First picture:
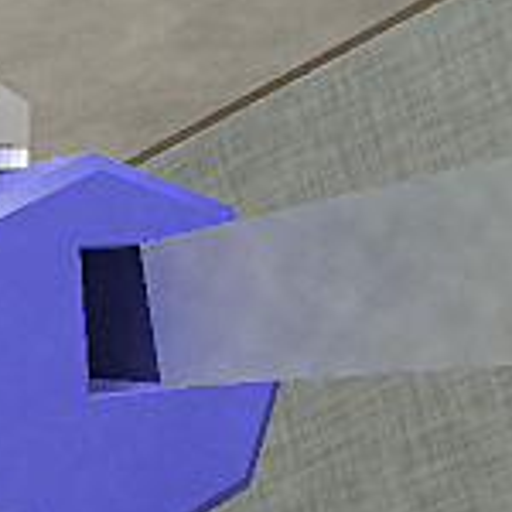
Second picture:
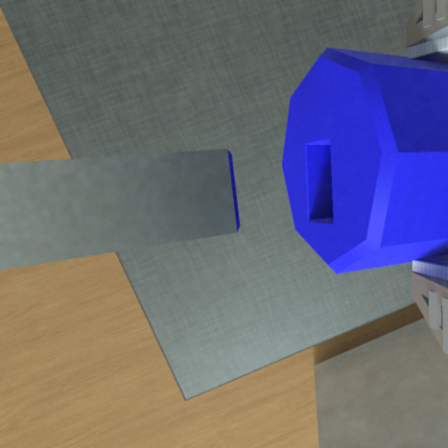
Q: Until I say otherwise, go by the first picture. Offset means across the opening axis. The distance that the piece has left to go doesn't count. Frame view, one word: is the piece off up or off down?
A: up

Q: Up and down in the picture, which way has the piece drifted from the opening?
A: Up

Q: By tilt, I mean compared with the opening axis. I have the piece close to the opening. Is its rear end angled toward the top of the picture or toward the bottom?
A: Top

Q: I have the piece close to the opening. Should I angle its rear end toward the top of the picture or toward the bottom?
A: Bottom

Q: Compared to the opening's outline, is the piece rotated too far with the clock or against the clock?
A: against

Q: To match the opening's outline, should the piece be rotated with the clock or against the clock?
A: with

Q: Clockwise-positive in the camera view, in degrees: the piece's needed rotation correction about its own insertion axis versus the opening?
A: 4°

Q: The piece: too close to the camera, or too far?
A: Too close
